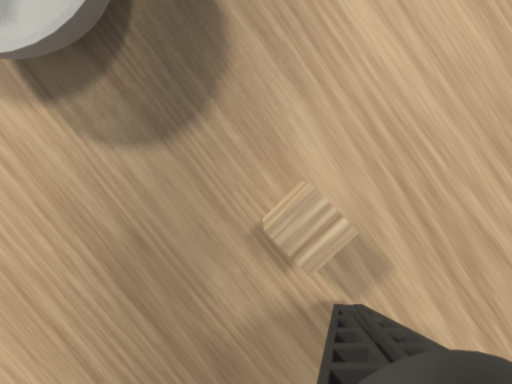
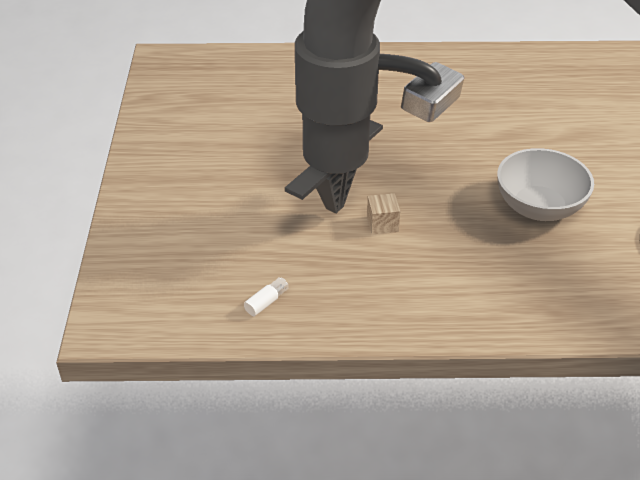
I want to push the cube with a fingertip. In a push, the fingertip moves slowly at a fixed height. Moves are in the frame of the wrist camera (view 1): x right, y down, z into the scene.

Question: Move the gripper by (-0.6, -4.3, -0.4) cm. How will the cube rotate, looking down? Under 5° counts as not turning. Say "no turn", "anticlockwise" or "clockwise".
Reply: anticlockwise

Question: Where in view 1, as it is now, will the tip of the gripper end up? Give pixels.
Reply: (338, 224)

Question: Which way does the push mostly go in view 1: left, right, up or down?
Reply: up

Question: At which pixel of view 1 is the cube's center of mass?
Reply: (305, 224)
